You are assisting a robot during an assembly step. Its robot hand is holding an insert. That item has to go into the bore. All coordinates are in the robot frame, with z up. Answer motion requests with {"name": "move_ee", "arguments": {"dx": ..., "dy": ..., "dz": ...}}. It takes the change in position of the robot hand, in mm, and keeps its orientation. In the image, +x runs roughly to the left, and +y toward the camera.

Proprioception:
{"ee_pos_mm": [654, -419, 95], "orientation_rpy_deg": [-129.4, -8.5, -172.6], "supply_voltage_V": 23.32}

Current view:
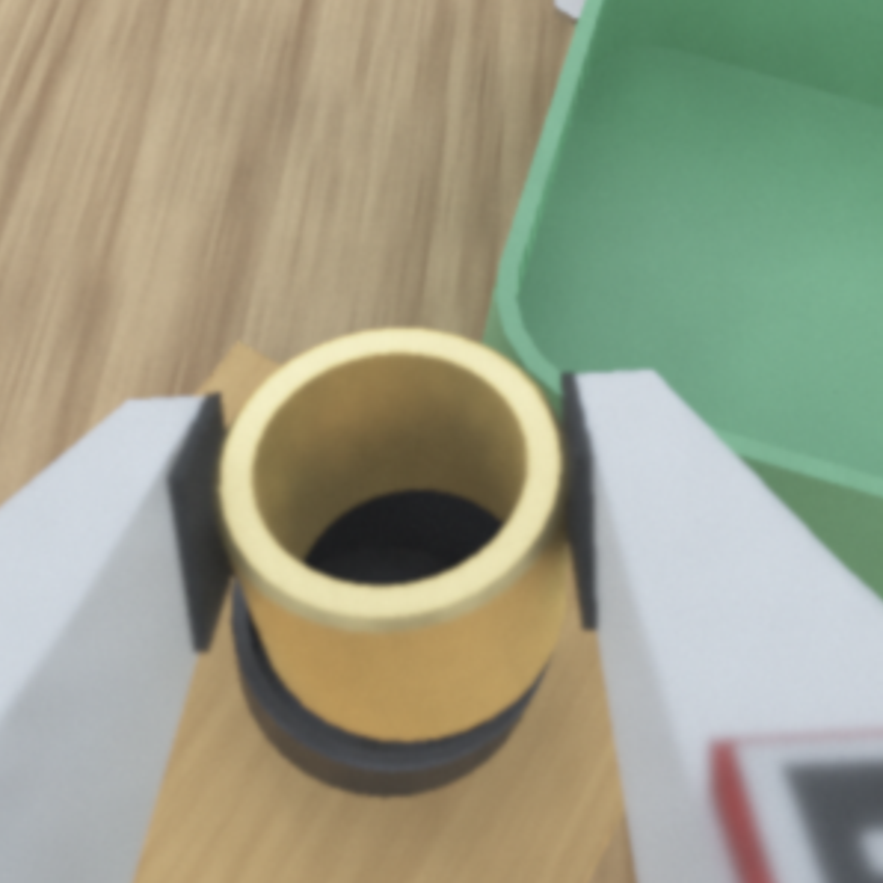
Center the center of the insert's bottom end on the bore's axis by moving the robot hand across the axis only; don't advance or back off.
{"name": "move_ee", "arguments": {"dx": 1, "dy": -2, "dz": 0}}

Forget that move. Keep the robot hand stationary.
{"name": "move_ee", "arguments": {"dx": 0, "dy": 0, "dz": 0}}
